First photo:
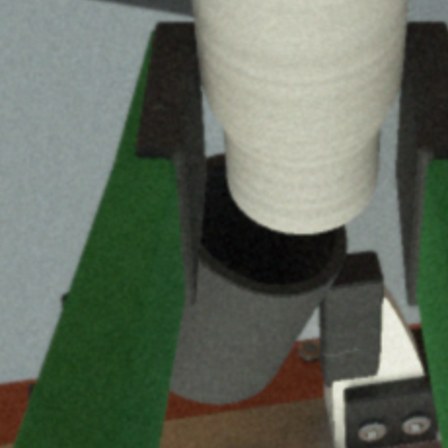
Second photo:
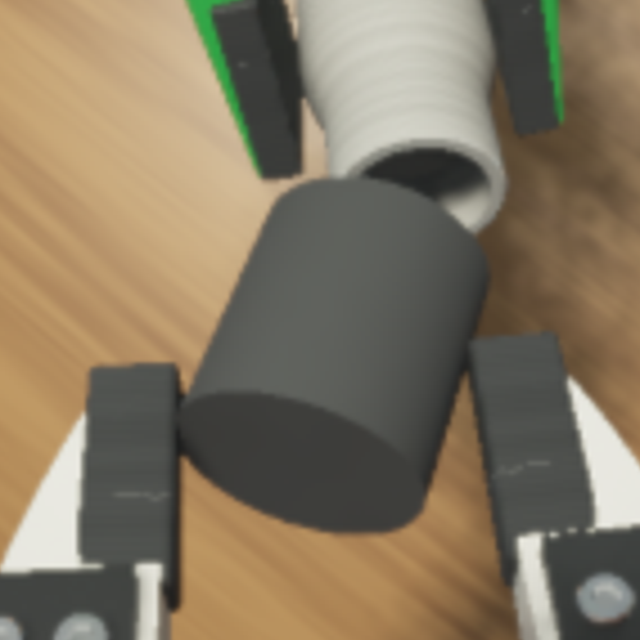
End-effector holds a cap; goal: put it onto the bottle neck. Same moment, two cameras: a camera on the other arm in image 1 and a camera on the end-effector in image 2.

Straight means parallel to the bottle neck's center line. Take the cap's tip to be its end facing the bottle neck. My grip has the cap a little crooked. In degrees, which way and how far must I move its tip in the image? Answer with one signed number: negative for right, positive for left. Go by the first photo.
21°

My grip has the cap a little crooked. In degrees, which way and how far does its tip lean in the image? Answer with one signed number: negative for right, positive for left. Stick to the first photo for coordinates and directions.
-21°

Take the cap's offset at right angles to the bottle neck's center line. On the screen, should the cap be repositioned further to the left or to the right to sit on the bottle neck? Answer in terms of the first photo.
It should be repositioned further to the right.

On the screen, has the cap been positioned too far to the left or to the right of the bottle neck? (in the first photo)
It has been positioned too far to the left.

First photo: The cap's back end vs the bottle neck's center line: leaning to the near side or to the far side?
Near side

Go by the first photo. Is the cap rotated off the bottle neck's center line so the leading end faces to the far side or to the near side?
Far side

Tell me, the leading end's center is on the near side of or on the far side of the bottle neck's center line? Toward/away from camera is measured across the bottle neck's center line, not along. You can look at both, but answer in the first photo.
Near side

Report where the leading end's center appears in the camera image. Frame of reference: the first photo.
[263, 220]

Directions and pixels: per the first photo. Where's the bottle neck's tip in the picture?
[302, 174]

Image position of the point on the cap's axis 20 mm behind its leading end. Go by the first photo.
[223, 294]

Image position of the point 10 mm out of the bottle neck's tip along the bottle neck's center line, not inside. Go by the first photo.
[303, 214]

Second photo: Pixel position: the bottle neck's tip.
[419, 198]

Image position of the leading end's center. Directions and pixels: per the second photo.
[376, 256]

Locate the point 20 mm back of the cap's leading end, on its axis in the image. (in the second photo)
[326, 390]

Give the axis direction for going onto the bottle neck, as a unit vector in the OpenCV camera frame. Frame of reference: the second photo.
[-0.06, -0.72, 0.69]

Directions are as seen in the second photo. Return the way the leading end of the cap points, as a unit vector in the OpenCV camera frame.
[0.30, -0.70, 0.65]

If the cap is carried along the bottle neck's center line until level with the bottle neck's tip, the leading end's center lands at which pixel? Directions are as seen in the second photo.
[369, 199]

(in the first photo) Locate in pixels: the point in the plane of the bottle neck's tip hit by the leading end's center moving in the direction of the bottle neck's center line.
[261, 182]

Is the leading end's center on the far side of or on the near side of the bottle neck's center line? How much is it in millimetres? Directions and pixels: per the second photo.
1 mm to the near side

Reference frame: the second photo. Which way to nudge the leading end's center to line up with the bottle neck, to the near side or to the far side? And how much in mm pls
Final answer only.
1 mm to the far side

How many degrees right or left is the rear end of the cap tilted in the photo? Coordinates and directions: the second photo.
21° left.

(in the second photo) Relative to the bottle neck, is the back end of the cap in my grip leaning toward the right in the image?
No
